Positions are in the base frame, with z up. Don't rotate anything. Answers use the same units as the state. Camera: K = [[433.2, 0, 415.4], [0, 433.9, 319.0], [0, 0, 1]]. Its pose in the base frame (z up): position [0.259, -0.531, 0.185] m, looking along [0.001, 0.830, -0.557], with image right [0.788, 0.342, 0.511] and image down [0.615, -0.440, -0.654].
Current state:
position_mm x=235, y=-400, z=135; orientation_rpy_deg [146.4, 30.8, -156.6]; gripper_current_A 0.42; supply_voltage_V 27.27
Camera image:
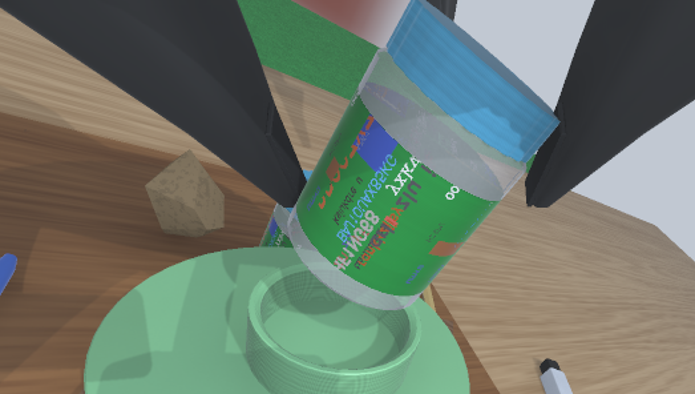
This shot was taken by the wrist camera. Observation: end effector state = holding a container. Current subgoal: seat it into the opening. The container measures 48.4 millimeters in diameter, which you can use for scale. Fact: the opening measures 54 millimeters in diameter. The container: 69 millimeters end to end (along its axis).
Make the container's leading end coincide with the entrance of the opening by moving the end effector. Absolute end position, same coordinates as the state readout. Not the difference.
x=239, y=-399, z=113
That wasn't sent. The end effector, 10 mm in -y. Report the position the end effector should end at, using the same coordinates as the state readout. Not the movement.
x=235, y=-410, z=135
